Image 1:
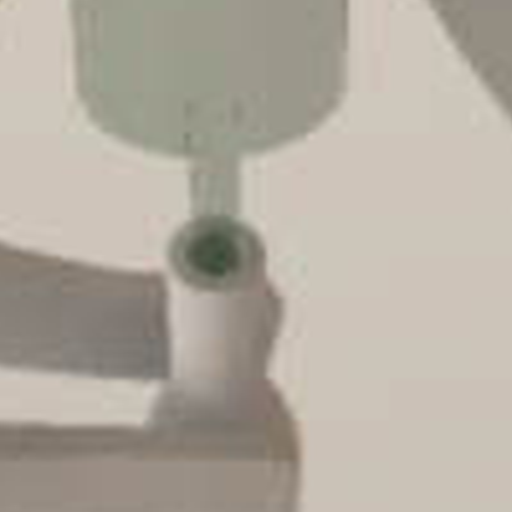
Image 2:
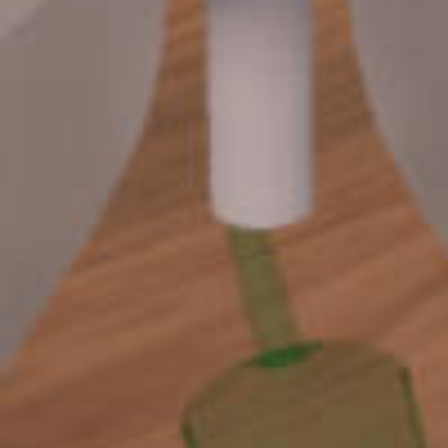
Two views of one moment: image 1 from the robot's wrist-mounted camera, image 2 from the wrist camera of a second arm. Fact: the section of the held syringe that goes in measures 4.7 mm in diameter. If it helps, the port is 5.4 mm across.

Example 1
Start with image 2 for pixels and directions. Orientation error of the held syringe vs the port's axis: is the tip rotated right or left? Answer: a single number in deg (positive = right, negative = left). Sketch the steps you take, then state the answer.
Tip at (243, 218)
20 mm back along its center line: (292, 391)
If it were straight, that would be at (247, 396)
The difference has a component of 44.6 px right
At about 10.41 px/mm, that's 44.6 / 10.41 = 4.3 mm
Its rear end leans asin(4.3 / 20) = 12° that way, so its tip points left
Final answer: -12
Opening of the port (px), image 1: (215, 253)
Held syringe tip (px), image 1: (215, 260)
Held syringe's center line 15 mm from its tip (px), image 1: (212, 136)
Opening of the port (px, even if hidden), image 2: (262, 206)
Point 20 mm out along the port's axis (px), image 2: (265, 386)
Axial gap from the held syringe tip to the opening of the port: 1.2 mm
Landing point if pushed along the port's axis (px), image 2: (243, 206)
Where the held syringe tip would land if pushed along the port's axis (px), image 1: (216, 268)
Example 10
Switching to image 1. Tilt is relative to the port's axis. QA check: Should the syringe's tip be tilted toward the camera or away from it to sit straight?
The tip should be tilted 12° away from the camera.
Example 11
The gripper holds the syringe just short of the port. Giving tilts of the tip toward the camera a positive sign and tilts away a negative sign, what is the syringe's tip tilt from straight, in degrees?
+12°
